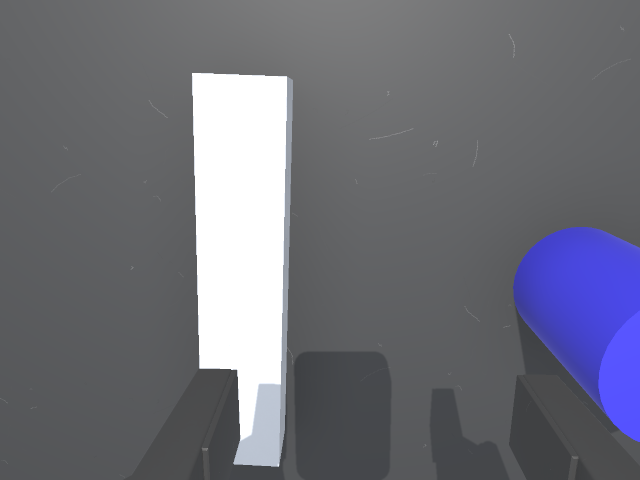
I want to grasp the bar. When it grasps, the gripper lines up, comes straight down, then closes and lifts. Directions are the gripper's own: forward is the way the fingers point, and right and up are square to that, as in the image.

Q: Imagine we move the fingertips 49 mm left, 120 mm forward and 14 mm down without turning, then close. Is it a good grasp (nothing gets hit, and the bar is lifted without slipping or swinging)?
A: Yes.
